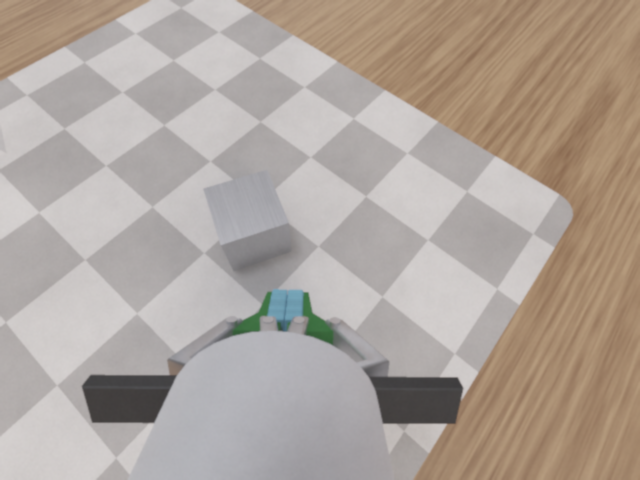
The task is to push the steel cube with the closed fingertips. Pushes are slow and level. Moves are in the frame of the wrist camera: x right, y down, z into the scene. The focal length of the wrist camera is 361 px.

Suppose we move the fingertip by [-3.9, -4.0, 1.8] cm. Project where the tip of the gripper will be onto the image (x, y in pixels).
[220, 222]

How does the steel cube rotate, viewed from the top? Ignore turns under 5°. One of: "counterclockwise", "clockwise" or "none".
clockwise
